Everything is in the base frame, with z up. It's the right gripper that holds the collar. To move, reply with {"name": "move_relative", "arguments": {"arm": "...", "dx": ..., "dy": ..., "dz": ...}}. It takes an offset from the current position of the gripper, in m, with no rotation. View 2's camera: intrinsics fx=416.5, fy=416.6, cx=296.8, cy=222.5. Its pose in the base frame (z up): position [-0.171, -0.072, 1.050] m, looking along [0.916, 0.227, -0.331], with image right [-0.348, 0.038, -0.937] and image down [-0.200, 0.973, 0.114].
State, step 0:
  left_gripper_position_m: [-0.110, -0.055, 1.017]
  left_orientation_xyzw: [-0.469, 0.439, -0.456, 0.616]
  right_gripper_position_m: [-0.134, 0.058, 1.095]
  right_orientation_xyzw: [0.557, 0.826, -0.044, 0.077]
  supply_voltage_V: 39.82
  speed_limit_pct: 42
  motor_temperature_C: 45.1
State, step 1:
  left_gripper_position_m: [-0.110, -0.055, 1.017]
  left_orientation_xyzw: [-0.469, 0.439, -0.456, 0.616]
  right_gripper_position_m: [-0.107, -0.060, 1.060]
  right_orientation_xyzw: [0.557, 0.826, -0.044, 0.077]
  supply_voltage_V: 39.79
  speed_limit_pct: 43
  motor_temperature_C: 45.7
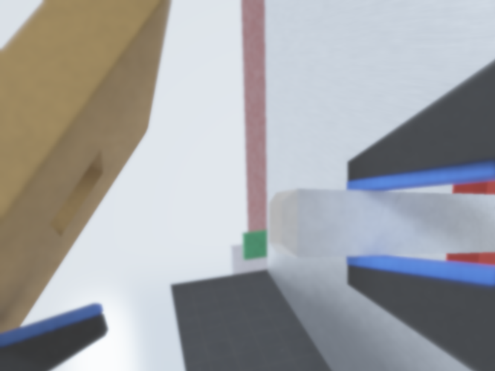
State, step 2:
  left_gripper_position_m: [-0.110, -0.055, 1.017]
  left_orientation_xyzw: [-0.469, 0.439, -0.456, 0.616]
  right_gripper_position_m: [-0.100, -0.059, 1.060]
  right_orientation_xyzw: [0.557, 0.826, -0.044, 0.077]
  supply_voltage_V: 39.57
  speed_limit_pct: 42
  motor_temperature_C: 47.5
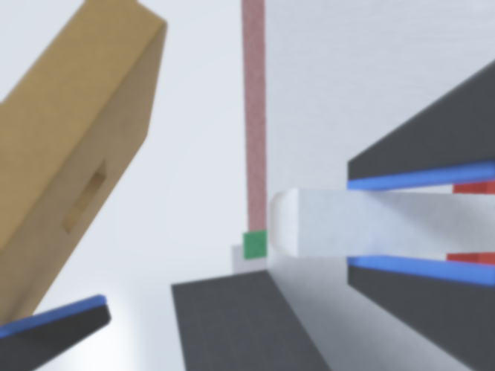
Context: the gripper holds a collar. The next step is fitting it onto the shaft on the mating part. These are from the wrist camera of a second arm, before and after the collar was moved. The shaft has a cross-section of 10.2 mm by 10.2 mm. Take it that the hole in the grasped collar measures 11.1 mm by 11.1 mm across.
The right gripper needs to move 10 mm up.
{"name": "move_relative", "arguments": {"arm": "right", "dx": 0.000, "dy": 0.000, "dz": 0.010}}
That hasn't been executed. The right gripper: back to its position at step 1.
{"name": "move_relative", "arguments": {"arm": "right", "dx": -0.007, "dy": -0.001, "dz": 0.000}}
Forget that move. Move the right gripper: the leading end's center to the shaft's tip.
{"name": "move_relative", "arguments": {"arm": "right", "dx": -0.008, "dy": 0.005, "dz": -0.027}}
